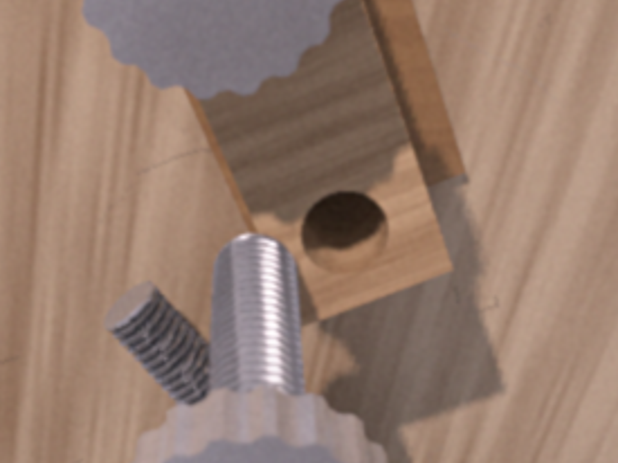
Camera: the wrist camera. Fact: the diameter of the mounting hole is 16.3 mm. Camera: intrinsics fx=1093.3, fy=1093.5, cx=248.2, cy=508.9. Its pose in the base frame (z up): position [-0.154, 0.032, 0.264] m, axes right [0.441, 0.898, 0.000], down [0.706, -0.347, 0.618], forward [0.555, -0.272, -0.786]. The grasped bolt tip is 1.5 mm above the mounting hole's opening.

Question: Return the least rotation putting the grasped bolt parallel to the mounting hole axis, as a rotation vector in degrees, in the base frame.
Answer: [-1, -3, 0]

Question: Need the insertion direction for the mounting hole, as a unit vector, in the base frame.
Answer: [0.00, 0.00, -1.00]

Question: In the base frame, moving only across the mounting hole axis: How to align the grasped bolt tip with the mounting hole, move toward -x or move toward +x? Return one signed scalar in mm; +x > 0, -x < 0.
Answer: 1.4

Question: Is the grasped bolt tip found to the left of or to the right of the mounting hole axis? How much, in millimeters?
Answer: Left, 17.2 mm

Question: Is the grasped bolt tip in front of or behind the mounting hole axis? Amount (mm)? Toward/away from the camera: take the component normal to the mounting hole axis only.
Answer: Behind, 4.8 mm

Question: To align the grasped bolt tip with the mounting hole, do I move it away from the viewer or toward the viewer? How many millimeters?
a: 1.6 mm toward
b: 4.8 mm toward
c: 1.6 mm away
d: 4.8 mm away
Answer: b

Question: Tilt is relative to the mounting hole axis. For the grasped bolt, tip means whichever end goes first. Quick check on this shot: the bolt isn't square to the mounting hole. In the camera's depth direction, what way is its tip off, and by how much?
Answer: Toward the camera, 3°

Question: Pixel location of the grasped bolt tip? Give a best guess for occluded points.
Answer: (254, 270)

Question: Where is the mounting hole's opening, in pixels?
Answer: (344, 233)

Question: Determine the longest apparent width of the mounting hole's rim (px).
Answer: 89 px

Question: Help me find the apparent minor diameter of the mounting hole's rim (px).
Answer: 82 px

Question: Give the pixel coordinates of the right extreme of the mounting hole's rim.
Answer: (389, 228)

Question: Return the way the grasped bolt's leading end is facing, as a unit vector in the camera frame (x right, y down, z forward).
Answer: [0.00, -0.66, 0.76]

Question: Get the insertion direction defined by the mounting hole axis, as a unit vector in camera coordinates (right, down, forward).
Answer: [0.00, -0.62, 0.79]

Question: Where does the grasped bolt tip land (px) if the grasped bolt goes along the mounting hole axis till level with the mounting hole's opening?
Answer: (254, 266)
